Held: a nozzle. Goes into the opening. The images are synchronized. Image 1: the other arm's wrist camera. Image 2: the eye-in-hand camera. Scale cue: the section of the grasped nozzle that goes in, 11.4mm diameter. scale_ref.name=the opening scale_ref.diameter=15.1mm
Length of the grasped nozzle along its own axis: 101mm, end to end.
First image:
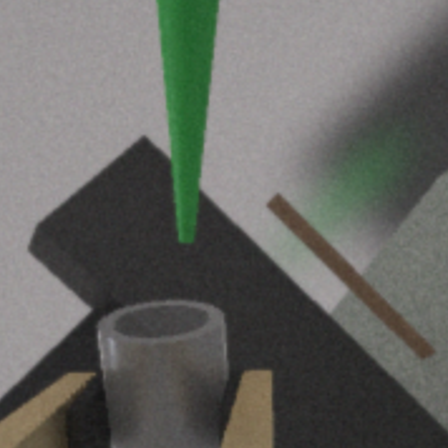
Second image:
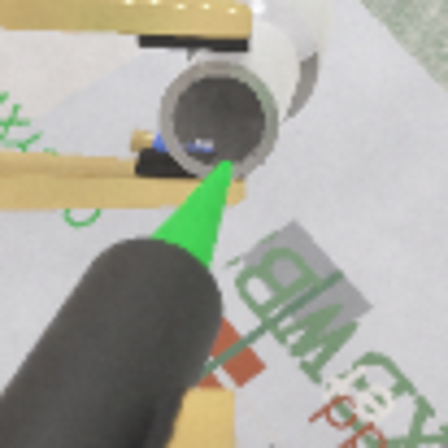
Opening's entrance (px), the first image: [161, 320]
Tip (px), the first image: [186, 240]
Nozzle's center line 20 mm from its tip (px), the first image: [187, 110]
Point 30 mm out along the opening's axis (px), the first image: [143, 127]
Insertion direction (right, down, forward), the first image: [0.02, 0.94, 0.34]
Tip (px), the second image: [226, 167]
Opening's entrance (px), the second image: [218, 121]
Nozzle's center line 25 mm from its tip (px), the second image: [194, 225]
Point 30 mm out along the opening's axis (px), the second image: [193, 165]
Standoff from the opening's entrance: 12.2 mm
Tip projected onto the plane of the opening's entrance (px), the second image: [234, 149]
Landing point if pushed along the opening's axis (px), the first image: [192, 314]

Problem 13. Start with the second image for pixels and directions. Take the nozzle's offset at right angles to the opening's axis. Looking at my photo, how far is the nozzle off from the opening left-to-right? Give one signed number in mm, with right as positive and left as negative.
+2.5 mm

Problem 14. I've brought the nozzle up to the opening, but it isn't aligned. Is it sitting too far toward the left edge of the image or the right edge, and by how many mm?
The right edge, 2.5 mm

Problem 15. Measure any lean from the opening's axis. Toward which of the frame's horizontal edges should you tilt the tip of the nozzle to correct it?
Toward the bottom edge

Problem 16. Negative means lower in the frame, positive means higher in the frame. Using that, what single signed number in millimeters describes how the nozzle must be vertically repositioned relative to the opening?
+4.7 mm

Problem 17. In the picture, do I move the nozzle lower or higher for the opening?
Move it higher in the picture.

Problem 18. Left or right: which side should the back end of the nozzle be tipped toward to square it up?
Right

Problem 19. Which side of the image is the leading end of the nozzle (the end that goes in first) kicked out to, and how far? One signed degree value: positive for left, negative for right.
-4°

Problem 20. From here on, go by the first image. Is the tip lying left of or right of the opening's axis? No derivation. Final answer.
Right

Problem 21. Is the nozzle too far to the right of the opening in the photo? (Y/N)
Y

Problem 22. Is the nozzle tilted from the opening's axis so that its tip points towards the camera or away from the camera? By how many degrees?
4 degrees away

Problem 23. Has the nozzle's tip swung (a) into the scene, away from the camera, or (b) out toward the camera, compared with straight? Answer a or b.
a
